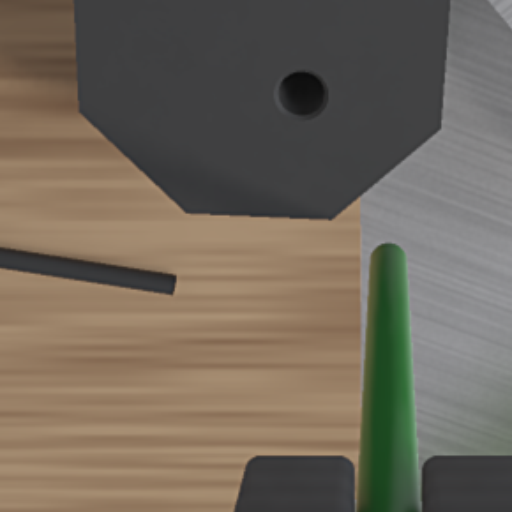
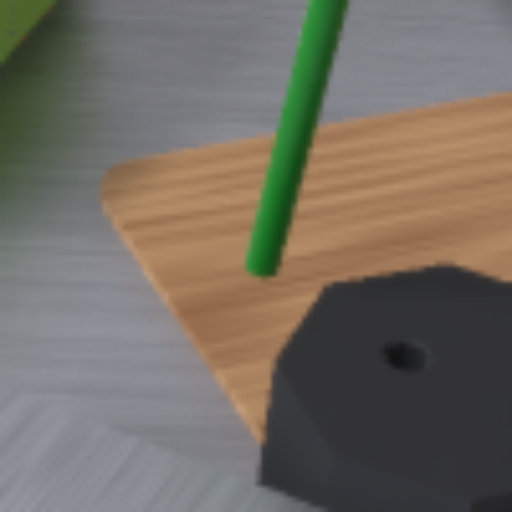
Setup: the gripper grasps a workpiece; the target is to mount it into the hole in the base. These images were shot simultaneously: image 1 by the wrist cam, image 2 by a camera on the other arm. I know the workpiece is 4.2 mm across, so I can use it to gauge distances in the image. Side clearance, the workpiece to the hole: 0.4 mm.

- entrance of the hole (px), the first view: [301, 94]
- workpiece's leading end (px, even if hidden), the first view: [388, 259]
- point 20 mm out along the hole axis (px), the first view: [284, 166]
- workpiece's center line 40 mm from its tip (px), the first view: [388, 434]
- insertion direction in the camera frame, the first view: [-0.01, -0.31, 0.95]
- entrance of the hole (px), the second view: [407, 354]
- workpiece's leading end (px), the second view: [261, 268]
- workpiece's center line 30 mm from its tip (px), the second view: [309, 80]
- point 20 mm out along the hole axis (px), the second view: [432, 214]
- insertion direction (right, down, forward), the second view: [-0.11, 0.84, 0.53]
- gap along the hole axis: 0.4 mm
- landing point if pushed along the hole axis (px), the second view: [260, 271]
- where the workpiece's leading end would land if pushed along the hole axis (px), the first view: [388, 257]
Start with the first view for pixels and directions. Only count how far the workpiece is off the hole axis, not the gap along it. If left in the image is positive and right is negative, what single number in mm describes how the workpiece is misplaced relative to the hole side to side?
-11.1 mm
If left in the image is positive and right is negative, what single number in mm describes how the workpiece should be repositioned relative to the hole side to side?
+11.1 mm
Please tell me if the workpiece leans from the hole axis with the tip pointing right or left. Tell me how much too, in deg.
right, 1.2°
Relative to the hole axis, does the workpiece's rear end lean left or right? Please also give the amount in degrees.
left, 1.2°
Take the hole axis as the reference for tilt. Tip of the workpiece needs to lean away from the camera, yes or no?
No
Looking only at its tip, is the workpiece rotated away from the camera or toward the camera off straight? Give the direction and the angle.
Away from the camera, 8.9°
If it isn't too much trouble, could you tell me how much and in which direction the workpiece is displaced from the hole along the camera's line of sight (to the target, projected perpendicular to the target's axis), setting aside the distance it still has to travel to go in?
18.7 mm away from the camera
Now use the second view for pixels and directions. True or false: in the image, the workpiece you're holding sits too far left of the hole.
True
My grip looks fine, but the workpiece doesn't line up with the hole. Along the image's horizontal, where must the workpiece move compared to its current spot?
To the right of it.
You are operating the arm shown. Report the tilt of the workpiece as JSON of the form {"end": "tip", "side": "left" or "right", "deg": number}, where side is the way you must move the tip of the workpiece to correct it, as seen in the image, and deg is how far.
{"end": "tip", "side": "right", "deg": 5.1}
